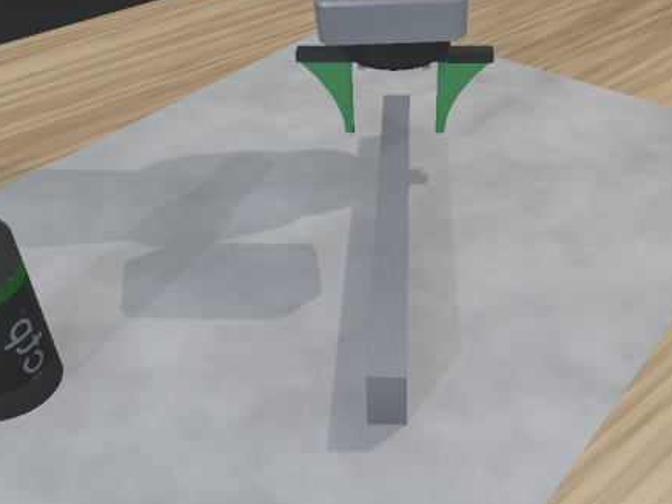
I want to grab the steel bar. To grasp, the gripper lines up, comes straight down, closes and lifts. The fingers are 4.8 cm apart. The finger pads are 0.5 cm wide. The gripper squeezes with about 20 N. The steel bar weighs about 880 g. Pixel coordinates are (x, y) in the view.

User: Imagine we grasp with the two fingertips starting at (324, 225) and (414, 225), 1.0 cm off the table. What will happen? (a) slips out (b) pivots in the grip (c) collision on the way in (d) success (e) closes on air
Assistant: d
